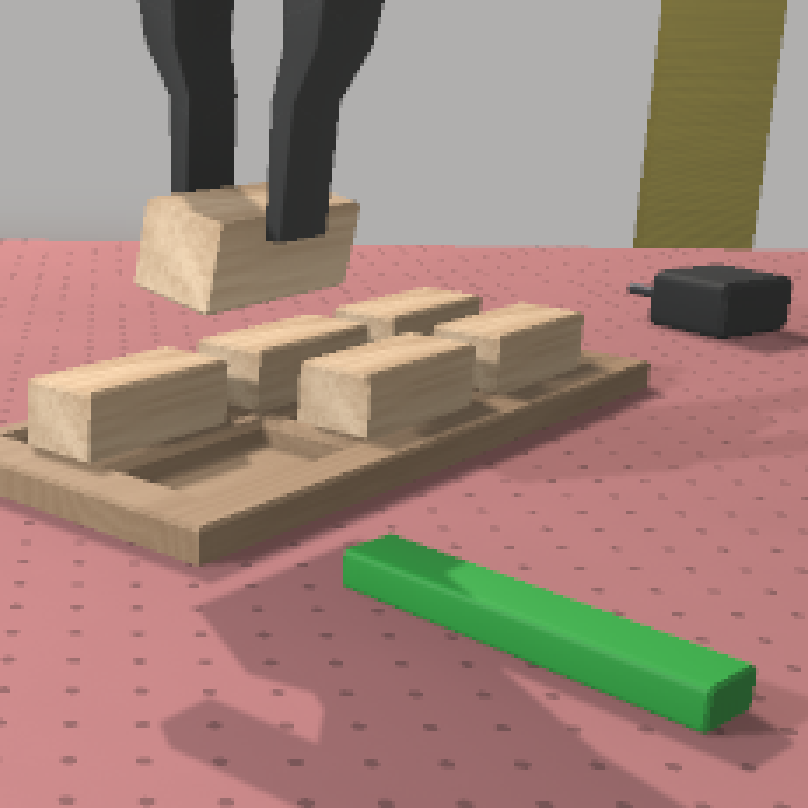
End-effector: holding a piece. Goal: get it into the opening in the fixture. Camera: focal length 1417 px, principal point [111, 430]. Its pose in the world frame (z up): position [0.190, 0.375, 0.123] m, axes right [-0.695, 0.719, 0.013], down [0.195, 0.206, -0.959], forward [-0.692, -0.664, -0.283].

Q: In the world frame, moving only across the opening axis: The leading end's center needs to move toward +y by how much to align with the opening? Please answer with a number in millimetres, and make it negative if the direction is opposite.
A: +2
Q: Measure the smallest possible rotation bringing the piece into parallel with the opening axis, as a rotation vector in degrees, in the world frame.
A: [10, -1, 0]
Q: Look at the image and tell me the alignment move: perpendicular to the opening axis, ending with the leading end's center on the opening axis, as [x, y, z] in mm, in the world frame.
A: [1.8, 1.8, 0.0]
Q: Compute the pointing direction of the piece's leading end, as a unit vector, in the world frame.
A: [-0.01, -0.18, -0.98]
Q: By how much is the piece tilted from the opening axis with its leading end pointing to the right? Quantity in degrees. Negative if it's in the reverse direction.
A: -8
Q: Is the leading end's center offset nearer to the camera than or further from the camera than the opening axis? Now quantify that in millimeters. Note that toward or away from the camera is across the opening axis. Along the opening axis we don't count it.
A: Unclear from this view: somewhere between 4 mm nearer and 8 mm further. A closer look or another angle would help.
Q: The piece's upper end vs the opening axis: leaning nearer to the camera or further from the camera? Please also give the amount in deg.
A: 7 deg nearer
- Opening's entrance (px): [236, 454]
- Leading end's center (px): [242, 286]
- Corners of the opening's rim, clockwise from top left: [112, 466], [264, 420], [353, 442], [203, 494]
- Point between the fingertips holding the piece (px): [248, 231]
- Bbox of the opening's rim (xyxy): [112, 420, 353, 494]
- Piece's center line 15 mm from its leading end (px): [253, 223]
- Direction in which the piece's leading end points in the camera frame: [-0.14, 0.90, 0.41]
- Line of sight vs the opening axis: 73 deg
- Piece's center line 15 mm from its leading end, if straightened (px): [244, 220]
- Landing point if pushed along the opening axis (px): [235, 450]
